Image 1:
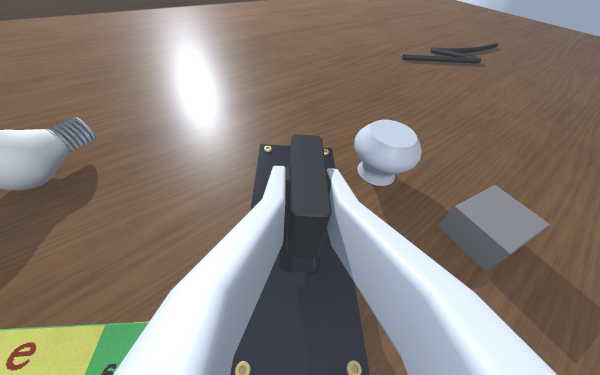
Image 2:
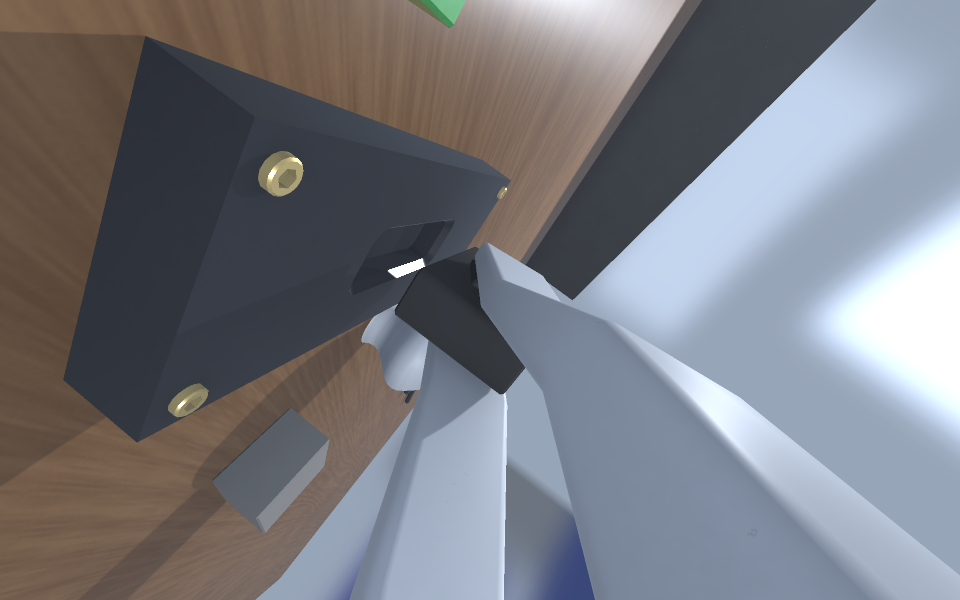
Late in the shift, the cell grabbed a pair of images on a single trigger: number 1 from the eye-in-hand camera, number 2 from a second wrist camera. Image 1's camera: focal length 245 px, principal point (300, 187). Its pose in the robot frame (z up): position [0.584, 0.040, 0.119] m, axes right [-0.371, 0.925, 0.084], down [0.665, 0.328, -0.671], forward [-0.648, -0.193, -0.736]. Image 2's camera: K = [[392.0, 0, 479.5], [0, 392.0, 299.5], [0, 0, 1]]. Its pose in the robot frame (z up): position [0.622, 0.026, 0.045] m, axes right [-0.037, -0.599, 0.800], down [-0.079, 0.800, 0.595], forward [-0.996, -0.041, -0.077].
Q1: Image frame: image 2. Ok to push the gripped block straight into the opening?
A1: Yes. It's lined up and straight, so push it straight in.
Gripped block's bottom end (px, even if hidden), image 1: (301, 215)
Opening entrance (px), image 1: (299, 227)
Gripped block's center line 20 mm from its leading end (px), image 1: (306, 186)
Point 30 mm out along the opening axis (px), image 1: (305, 187)
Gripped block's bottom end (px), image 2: (440, 274)
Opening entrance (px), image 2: (411, 251)
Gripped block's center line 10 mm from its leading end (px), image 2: (470, 296)
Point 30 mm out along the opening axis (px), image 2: (500, 317)
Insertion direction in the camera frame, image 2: [-0.80, -0.59, 0.08]
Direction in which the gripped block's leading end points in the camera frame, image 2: [-0.80, -0.60, 0.08]
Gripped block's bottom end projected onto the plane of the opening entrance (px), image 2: (411, 252)
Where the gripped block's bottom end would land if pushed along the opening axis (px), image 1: (299, 227)
